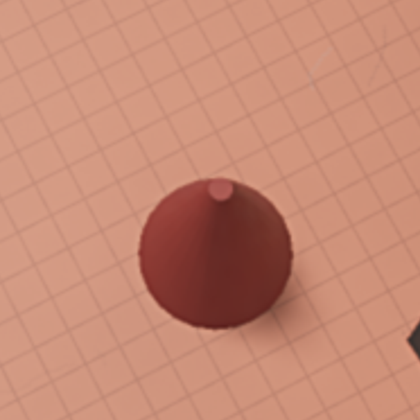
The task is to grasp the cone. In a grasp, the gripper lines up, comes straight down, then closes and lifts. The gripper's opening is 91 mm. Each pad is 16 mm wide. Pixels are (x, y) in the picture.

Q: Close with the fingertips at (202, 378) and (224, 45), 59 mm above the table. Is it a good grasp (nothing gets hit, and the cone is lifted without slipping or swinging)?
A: Yes.
